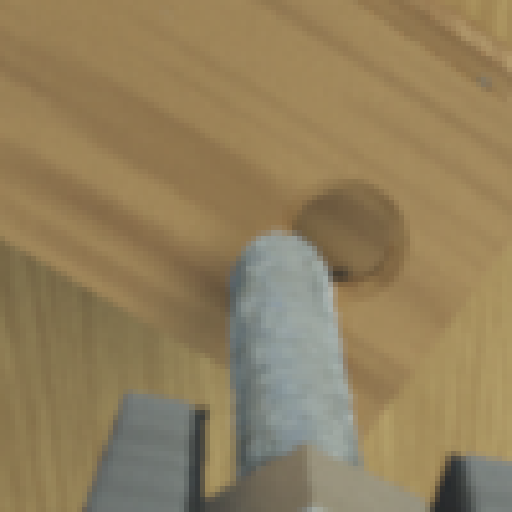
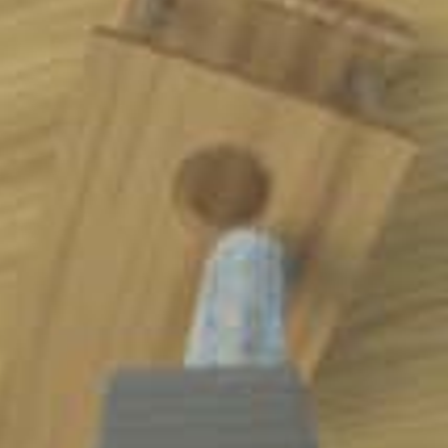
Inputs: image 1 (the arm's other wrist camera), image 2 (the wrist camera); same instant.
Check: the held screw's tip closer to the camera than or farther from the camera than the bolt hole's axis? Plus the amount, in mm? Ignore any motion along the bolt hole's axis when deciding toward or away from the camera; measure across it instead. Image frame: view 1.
2 mm farther
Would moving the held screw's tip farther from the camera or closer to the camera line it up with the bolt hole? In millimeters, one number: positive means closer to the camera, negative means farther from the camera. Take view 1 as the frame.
2
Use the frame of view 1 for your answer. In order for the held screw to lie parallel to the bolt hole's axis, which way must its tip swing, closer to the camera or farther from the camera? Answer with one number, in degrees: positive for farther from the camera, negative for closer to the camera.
1
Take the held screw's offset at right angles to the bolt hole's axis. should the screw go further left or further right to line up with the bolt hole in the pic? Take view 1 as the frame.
further right
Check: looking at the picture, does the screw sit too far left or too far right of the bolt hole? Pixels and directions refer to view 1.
Too far left
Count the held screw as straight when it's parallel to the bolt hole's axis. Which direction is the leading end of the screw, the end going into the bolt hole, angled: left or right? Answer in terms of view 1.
left
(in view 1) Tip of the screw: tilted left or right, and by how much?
Left by 3°
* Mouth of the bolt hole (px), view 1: x=342, y=242
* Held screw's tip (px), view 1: x=278, y=277
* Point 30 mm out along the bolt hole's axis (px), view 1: x=348, y=327
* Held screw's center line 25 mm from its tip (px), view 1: x=286, y=358
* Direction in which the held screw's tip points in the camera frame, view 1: [-0.09, -0.47, 0.88]
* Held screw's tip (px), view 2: x=248, y=264
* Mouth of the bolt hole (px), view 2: x=227, y=195
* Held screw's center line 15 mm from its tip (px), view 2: x=240, y=310
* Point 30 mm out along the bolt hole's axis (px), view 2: x=208, y=292
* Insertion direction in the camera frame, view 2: [0.06, -0.62, 0.78]
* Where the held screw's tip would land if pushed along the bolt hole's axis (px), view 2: x=251, y=239
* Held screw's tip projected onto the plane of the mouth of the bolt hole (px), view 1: x=279, y=255
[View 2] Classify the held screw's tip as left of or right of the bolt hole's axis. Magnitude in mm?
5 mm right
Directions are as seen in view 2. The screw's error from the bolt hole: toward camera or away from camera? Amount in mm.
Away from camera, 7 mm.
